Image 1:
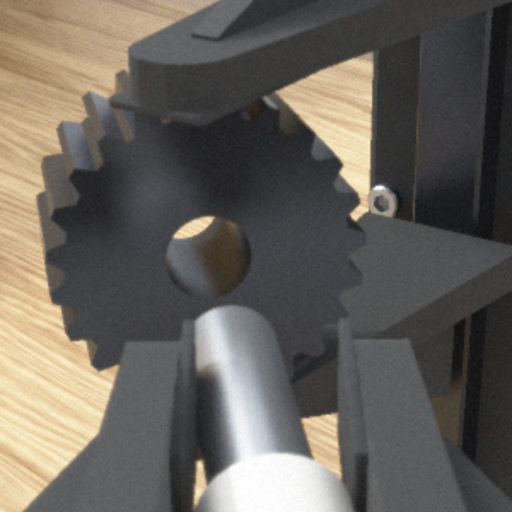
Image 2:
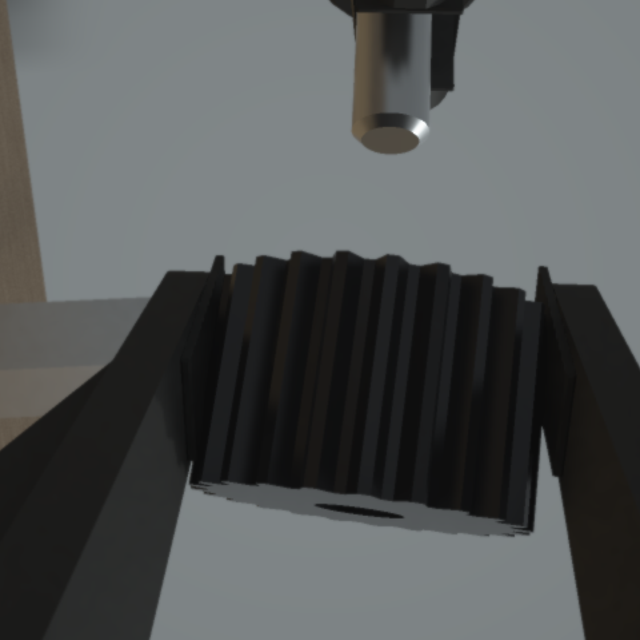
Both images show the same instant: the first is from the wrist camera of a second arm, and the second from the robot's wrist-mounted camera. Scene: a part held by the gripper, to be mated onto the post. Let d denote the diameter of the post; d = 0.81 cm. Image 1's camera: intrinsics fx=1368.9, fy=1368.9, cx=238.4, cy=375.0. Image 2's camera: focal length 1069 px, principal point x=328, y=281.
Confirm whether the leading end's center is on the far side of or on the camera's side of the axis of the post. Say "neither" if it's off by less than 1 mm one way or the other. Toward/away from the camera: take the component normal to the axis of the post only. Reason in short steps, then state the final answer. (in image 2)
Image 2: leading end at x=384, y=305, post at x=390, y=140
Image 1: leading end at x=209, y=258, post at x=228, y=342
Let g be the gap along the axis, d the offset away from image 2's camera, and s the offset to the right in image 2
s ≈ 0.0 mm
In image 2 it looks 15.9 mm out along the axis: 0.88 g + 0.47 d = 15.9
In image 1 it looks 0.1 mm across the axis (right is positive): -0.98 d + 0.19 s = 0.1
Solving: g = 18.1 mm, d = -0.1 mm
So: neither

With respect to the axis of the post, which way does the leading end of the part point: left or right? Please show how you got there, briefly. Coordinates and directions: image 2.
Leading end at x=384, y=305
10 mm back along its center line: x=372, y=406
If it were straight, that would be at x=381, y=405
The difference has a component of 9.4 px left
At about 10.58 px/mm, that's 9.4 / 10.58 = 0.9 mm
Its rear end leans asin(0.9 / 10) = 5° that way, so its leading end points right
So: Right

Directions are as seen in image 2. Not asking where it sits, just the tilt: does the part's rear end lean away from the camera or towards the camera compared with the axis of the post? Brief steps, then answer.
Leading end at x=384, y=305
10 mm back along its center line: x=372, y=406
If it were straight, that would be at x=381, y=405
The difference has a component of 1.6 px away from the camera
At about 2.54 px/mm, that's 1.6 / 2.54 = 0.6 mm
Its rear end leans asin(0.6 / 10) = 3° that way, so its leading end points towards the camera
So: Away
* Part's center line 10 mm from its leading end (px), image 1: x=194, y=228
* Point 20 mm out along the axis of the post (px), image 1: x=206, y=250
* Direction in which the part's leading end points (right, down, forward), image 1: [0.18, 0.39, -0.90]
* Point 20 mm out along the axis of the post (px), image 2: x=384, y=325
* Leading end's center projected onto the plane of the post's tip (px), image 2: x=390, y=140
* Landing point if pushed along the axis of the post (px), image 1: x=229, y=342
